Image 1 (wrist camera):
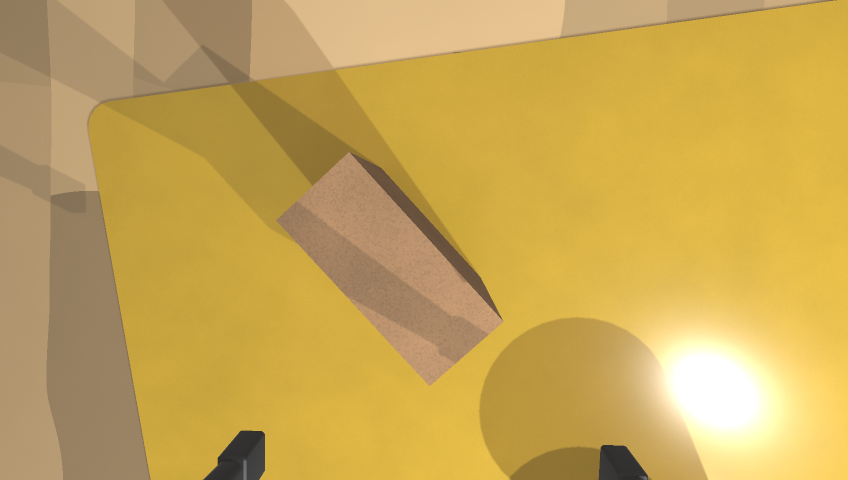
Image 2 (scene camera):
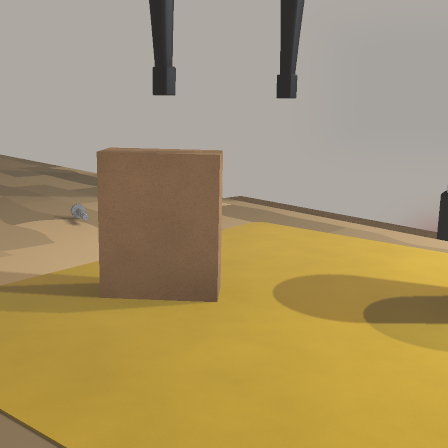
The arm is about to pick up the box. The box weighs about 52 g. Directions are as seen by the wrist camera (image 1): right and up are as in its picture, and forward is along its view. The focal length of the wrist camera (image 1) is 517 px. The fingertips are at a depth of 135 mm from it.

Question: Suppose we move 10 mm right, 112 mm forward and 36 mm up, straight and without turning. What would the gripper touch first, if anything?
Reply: Nothing

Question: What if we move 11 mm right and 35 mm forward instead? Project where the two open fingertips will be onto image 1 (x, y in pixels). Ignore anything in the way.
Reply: (330, 408) and (595, 418)

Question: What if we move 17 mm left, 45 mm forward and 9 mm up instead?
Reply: (257, 373) and (506, 382)

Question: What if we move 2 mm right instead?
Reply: (272, 451) and (605, 465)

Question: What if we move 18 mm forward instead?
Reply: (283, 427) and (578, 439)

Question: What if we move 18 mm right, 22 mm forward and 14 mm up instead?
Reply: (345, 375) and (632, 386)
